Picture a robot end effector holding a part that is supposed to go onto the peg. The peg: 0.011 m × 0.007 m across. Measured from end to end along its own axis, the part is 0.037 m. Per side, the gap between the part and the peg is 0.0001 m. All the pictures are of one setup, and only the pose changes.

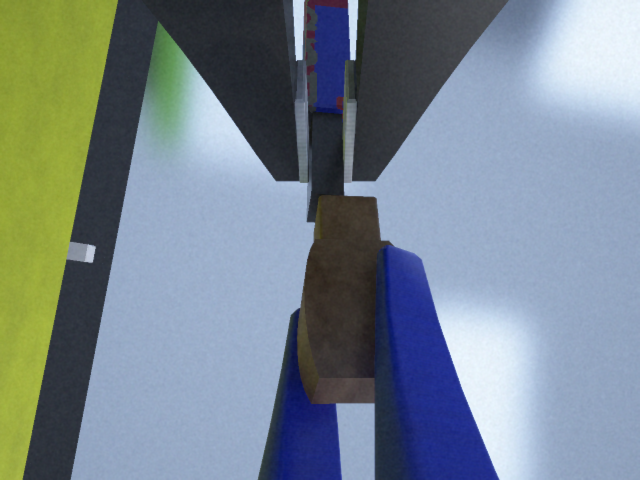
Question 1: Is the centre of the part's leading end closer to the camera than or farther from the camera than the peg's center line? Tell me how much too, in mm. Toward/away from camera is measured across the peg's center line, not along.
Closer, 1.2 mm
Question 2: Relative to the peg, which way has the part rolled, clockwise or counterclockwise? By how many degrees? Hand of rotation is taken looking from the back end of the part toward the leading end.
Counterclockwise, 1°
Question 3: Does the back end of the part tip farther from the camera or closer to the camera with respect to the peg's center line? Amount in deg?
Farther, 1°
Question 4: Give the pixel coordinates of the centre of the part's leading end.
(343, 216)
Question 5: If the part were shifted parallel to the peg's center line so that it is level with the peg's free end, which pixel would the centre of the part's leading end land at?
(343, 205)

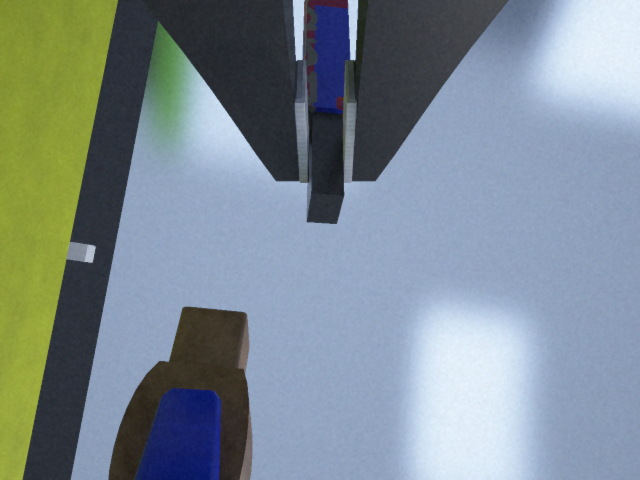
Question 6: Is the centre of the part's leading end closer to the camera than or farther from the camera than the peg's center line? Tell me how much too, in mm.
Farther, 3.2 mm
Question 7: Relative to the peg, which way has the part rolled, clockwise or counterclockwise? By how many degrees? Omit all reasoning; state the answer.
Counterclockwise, 2°
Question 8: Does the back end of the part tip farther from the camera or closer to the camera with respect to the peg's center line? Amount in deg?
Closer, 4°
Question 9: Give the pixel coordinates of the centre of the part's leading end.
(218, 327)
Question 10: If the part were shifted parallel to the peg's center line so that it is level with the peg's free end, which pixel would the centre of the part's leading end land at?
(231, 212)

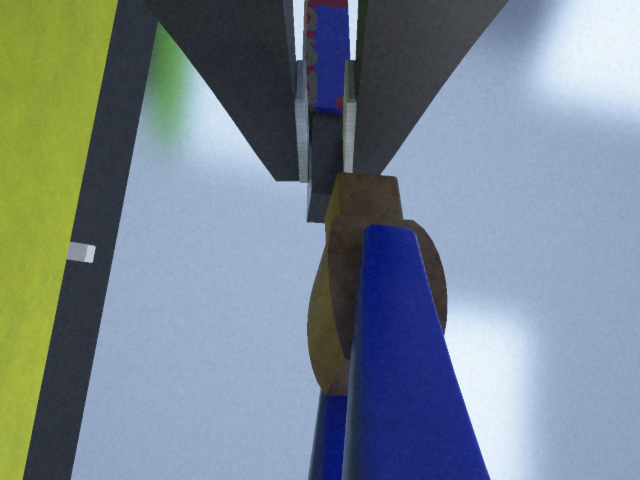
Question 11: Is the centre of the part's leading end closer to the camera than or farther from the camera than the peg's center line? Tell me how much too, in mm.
Closer, 8.0 mm
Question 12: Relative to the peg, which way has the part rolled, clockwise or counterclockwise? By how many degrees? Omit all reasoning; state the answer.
Clockwise, 2°
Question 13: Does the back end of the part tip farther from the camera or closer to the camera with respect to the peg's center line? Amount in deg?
Closer, 2°
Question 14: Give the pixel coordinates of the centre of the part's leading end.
(359, 198)
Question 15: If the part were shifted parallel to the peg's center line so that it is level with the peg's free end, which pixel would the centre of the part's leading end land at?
(358, 186)

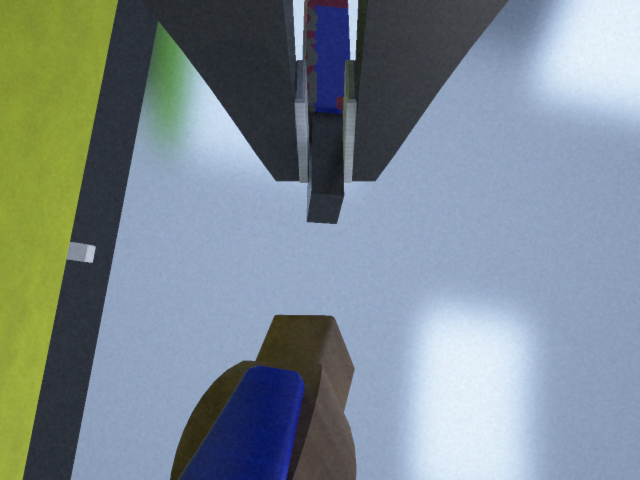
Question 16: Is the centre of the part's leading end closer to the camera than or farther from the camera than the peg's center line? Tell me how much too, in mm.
Closer, 1.2 mm
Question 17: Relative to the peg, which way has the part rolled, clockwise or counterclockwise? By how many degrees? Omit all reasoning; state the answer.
Counterclockwise, 25°
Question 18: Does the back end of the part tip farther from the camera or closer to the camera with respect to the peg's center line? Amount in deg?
Closer, 16°
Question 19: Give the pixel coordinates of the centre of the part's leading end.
(315, 342)
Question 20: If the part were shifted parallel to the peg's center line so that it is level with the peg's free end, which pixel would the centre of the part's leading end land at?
(316, 206)

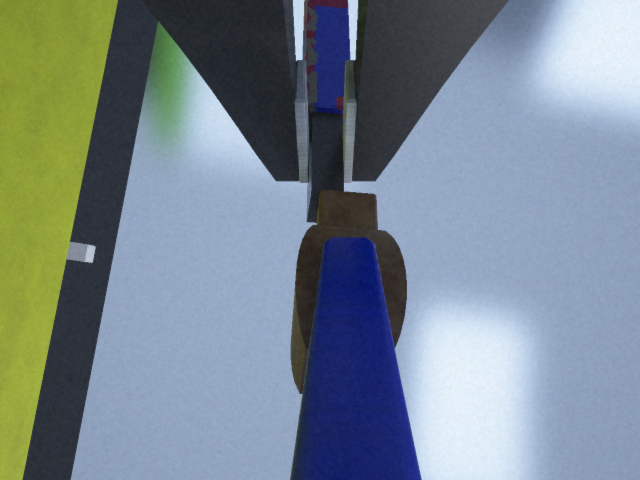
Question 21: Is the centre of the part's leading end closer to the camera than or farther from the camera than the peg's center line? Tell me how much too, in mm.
Farther, 0.5 mm
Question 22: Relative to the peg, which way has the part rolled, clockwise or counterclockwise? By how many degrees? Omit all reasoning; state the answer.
Counterclockwise, 2°
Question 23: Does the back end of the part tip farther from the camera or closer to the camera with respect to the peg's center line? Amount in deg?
Closer, 8°
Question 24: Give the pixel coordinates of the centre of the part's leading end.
(344, 216)
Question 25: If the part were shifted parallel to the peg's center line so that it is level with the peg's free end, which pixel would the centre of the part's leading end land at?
(344, 210)

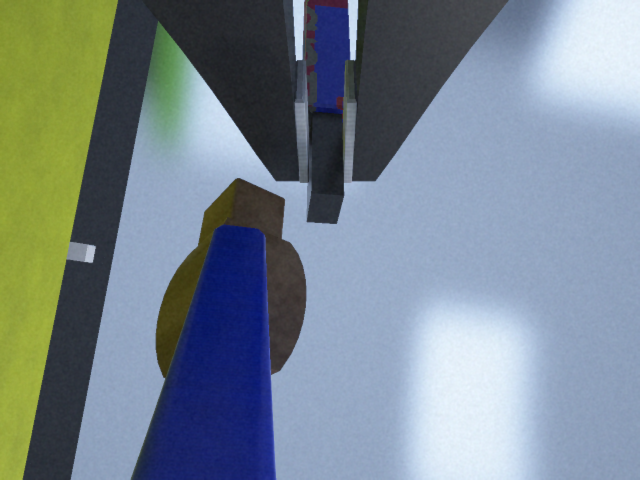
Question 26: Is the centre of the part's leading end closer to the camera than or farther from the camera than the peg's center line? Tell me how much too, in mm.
Closer, 0.4 mm
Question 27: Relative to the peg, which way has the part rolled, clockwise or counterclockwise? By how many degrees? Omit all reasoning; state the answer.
Clockwise, 30°
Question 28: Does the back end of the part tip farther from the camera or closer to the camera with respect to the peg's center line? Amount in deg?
Closer, 1°
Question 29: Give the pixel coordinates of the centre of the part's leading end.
(244, 205)
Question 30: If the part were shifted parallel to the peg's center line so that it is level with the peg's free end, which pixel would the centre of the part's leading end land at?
(244, 203)

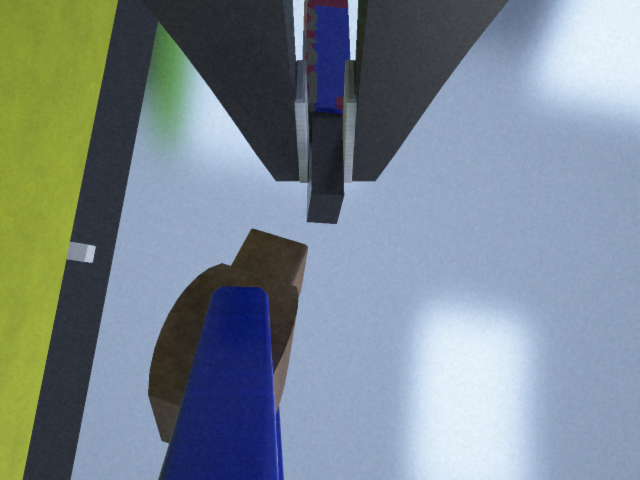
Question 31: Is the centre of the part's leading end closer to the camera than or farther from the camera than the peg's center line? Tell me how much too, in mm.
Closer, 0.8 mm
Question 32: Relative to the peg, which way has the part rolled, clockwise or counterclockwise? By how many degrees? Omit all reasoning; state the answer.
Counterclockwise, 1°
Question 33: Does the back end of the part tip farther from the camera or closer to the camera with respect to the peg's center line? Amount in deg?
Closer, 12°
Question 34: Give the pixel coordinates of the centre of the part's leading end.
(277, 261)
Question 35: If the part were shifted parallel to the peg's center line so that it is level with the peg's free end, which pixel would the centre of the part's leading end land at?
(280, 205)

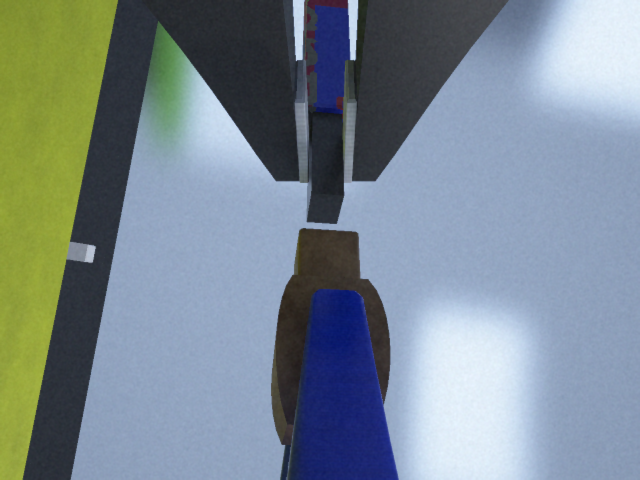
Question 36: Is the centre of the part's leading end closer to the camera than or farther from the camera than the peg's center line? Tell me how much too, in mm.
0.0 mm
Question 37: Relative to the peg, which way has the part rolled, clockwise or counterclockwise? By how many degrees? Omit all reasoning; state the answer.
0°
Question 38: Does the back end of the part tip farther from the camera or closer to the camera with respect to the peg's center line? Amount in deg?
0°
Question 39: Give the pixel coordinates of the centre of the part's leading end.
(324, 249)
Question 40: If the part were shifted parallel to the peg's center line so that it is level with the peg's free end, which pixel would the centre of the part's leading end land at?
(324, 209)
